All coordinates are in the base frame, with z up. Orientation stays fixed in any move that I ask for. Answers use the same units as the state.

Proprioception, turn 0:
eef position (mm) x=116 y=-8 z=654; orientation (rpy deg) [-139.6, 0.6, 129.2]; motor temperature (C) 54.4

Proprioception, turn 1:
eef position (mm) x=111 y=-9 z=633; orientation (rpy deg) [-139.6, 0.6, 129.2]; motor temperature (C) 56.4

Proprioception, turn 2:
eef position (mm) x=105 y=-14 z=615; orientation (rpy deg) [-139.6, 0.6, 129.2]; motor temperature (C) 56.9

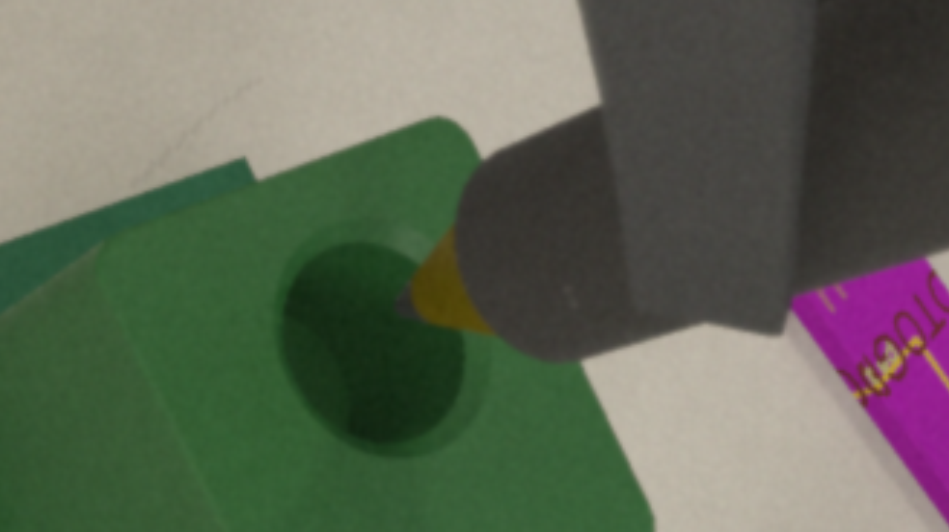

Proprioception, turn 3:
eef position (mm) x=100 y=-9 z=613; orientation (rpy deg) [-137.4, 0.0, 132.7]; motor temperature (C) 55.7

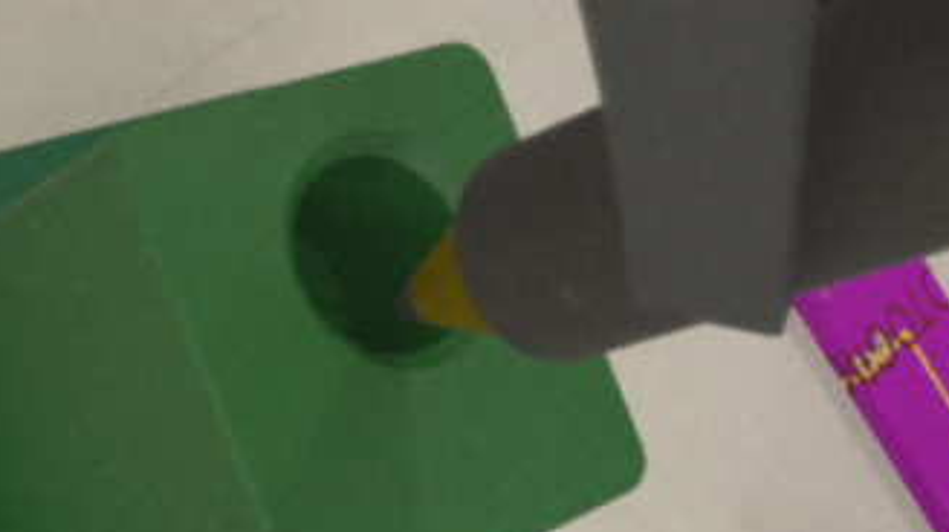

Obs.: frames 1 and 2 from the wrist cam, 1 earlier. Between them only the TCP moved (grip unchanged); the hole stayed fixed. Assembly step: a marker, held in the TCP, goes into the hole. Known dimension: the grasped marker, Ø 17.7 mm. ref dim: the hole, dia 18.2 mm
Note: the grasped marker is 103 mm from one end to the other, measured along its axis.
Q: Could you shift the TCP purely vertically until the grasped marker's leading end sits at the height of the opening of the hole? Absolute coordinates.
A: x=100 y=-9 z=612
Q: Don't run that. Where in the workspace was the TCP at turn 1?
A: x=111 y=-9 z=633
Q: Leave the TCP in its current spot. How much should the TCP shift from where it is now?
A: x=0 y=0 z=0
